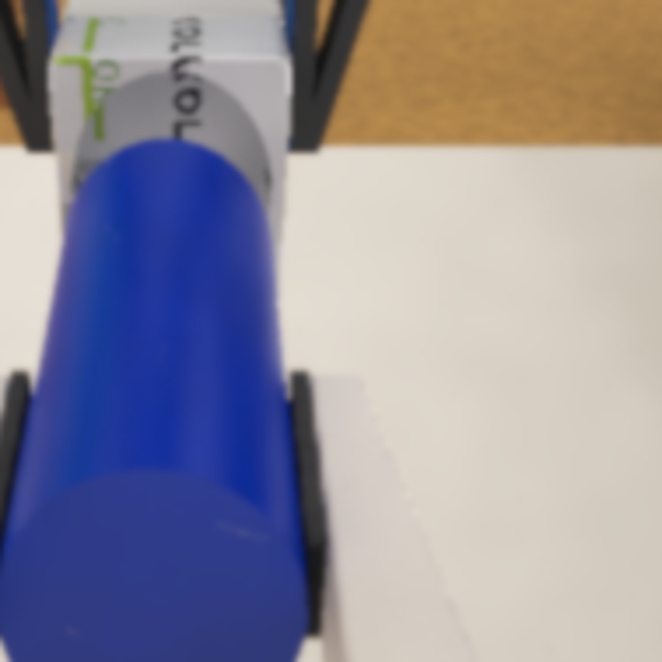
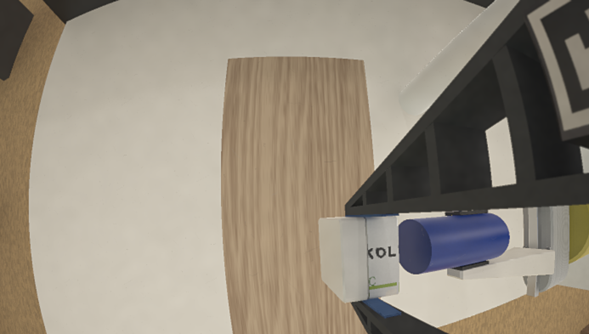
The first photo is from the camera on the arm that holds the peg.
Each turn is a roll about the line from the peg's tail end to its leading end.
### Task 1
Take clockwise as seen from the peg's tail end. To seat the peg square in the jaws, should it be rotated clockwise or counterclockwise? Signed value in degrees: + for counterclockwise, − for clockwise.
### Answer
0.0

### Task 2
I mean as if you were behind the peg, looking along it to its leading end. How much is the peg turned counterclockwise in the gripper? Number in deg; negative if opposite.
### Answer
0.0
